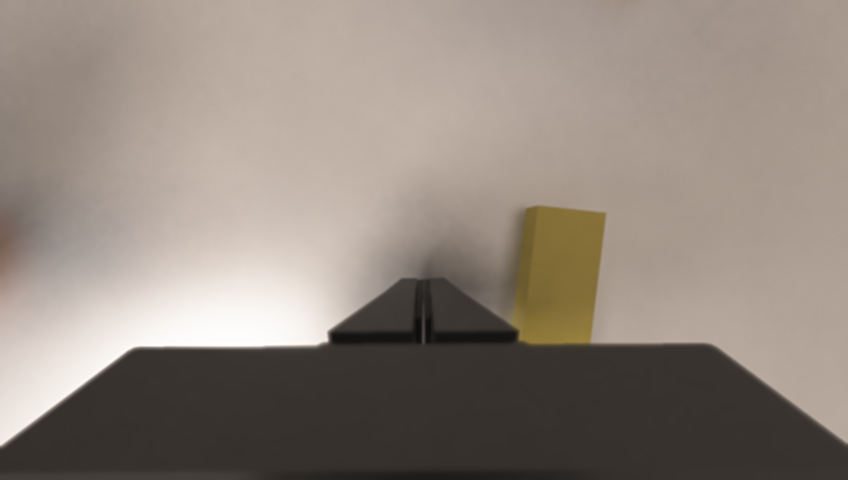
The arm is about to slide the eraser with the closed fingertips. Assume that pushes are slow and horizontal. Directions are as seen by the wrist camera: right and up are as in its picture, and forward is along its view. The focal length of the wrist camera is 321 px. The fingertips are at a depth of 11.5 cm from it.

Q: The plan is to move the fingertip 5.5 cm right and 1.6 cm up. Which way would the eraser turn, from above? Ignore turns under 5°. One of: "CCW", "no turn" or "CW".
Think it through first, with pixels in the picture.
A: The push goes from (423, 291) to (577, 246).
In the picture, it goes mostly right.
The center of mass is at (554, 290).
The push's line passes above the center of mass.
Pushing right, above the center of mass, turns it clockwise.
Answer: CW
